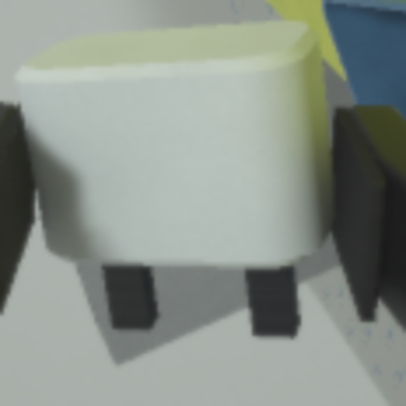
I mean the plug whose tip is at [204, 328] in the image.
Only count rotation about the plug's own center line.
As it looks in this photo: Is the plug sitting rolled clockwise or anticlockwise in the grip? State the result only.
Clockwise
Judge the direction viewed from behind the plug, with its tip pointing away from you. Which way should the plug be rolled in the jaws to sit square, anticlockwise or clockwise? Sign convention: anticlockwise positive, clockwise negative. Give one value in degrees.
17
